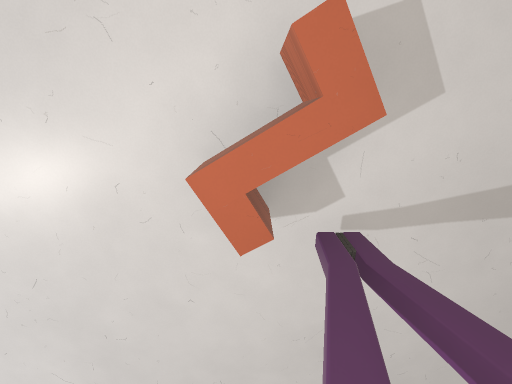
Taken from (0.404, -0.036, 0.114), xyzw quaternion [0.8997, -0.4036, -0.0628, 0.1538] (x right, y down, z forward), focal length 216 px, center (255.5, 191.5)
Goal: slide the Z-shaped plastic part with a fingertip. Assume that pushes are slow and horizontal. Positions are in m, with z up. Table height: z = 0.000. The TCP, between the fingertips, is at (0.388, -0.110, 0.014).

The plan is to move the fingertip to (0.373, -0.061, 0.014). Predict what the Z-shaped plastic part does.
It slides, and turns clockwise by about 25° (seen from above).

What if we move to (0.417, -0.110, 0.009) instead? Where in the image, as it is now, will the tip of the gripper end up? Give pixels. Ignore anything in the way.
(376, 197)
